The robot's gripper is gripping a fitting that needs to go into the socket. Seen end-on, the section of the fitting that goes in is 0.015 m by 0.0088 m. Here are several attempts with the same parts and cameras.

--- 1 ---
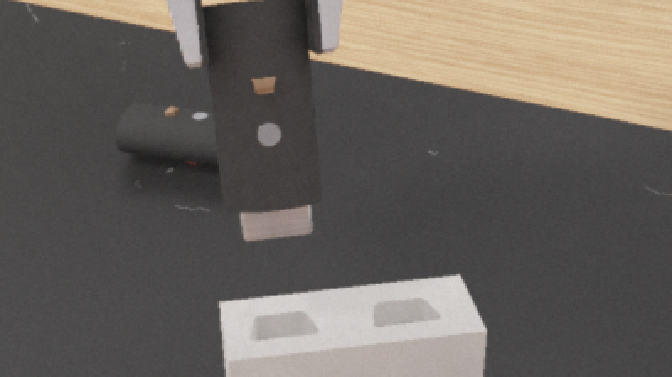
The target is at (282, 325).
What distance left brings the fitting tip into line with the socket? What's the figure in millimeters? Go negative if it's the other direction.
-0.2

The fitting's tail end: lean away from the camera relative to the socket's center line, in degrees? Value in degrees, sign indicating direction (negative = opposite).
18

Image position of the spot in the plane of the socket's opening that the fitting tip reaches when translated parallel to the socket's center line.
(280, 312)

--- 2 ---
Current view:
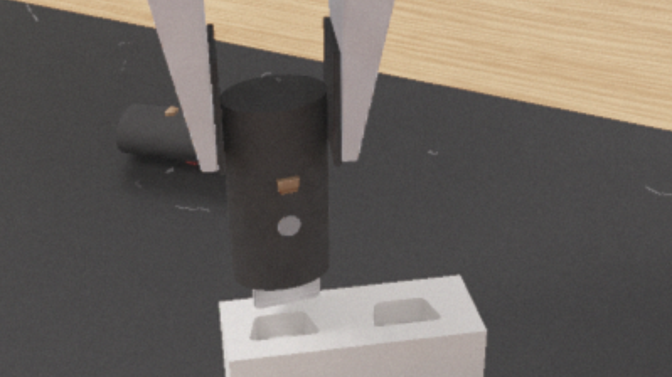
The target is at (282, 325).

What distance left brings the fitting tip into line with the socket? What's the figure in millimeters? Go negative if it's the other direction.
0.5

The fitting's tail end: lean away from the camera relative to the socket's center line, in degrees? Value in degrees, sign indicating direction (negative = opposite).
-3

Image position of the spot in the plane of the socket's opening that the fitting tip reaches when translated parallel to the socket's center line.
(284, 320)

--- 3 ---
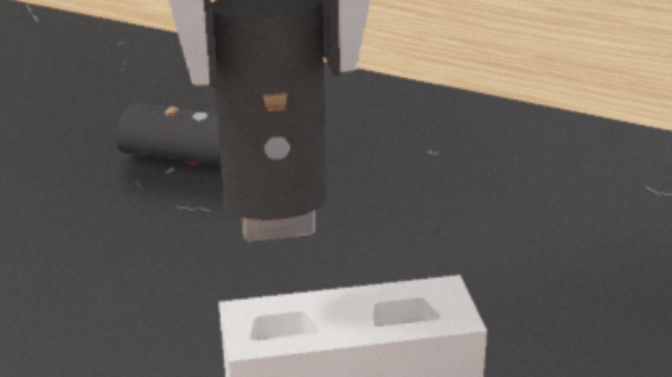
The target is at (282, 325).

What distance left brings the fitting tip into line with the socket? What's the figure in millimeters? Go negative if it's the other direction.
0.0

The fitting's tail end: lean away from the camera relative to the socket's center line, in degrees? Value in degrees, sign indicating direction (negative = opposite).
0

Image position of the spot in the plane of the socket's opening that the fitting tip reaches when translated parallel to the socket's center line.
(282, 325)

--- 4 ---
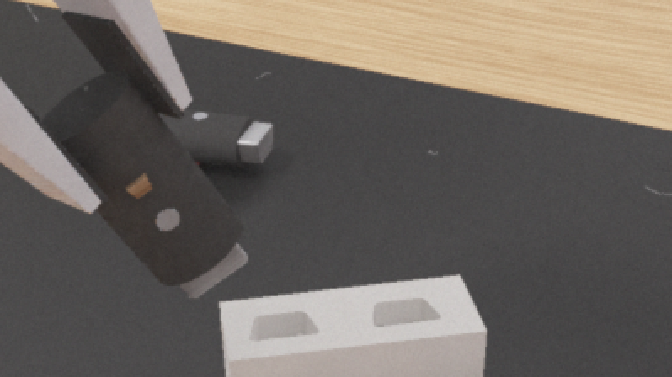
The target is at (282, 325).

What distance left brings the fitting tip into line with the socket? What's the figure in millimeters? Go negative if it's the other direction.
-13.6

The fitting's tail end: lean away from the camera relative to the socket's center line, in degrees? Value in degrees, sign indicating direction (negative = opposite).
-10

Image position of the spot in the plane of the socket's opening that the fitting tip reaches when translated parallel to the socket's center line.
(221, 332)

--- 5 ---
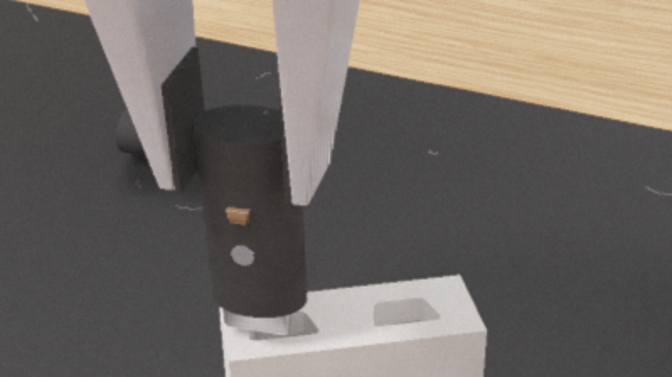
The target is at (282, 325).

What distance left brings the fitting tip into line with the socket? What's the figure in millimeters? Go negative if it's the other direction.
-4.5

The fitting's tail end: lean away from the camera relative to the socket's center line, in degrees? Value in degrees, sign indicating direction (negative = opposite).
-3

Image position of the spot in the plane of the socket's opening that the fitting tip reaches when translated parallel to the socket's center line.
(262, 329)

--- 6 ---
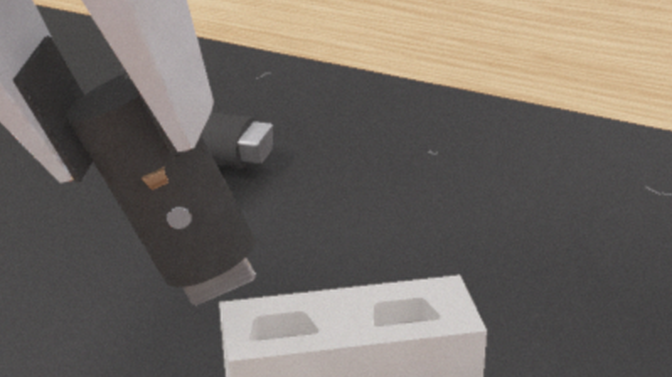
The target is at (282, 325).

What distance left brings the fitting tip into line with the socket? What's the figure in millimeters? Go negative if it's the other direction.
-12.3

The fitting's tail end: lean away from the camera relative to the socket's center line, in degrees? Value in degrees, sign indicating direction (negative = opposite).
0

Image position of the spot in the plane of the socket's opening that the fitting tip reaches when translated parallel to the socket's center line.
(227, 331)

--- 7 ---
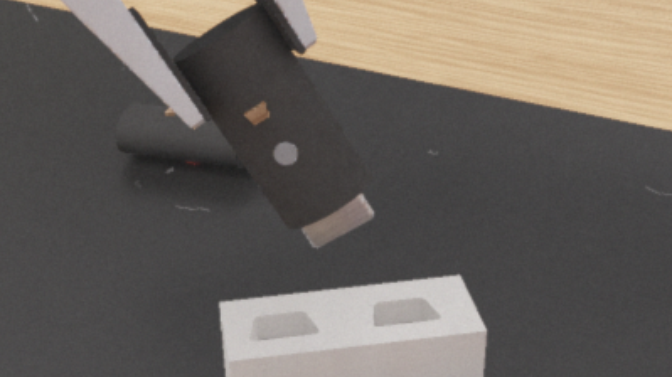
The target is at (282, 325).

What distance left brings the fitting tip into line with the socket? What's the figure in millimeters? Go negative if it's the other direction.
14.3

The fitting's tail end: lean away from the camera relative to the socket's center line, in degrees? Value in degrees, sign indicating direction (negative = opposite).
8

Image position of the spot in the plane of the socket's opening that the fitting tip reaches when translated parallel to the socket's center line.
(346, 315)

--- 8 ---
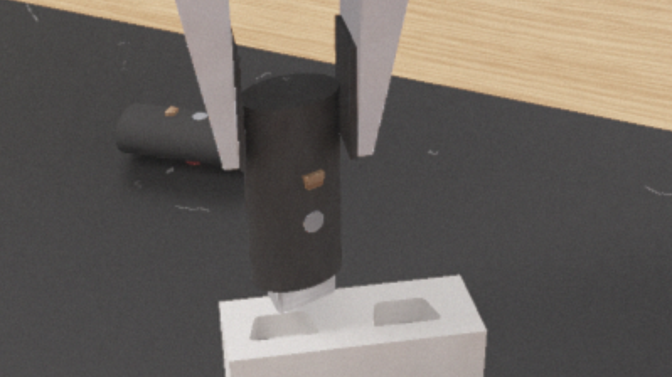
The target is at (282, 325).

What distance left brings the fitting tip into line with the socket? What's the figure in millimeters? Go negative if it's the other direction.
3.8

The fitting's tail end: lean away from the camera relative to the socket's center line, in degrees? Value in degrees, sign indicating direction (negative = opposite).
0

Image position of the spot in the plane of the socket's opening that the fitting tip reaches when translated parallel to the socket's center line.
(298, 317)
